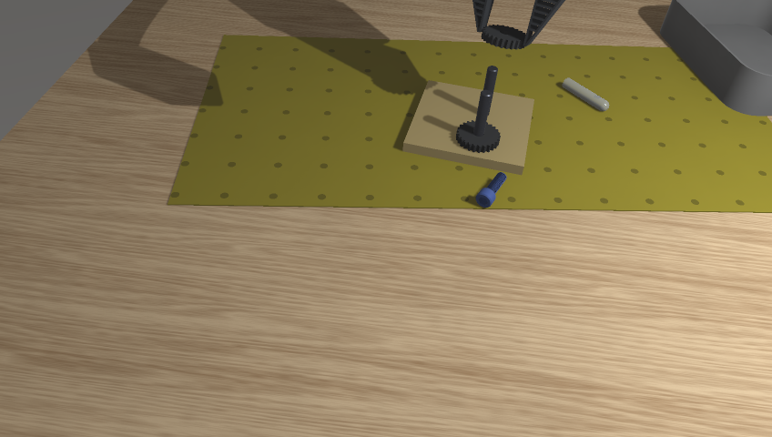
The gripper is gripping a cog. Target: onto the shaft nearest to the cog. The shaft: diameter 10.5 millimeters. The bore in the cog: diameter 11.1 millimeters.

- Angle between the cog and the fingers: 5.3 degrees
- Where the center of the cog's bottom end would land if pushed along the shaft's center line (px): x=497, y=69
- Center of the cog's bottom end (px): x=503, y=41
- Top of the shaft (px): x=492, y=68
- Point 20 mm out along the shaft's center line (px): x=496, y=49

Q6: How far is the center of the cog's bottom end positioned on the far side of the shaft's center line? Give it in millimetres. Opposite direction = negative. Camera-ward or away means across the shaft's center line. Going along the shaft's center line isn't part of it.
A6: -1.4

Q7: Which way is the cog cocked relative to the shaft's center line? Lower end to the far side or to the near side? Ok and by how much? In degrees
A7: 9.5 degrees to the near side
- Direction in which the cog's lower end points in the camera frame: [-0.14, 0.80, 0.58]

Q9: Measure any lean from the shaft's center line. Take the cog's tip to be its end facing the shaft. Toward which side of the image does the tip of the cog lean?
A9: Left

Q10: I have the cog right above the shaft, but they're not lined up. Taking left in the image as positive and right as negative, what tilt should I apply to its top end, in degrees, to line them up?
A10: 3.1°
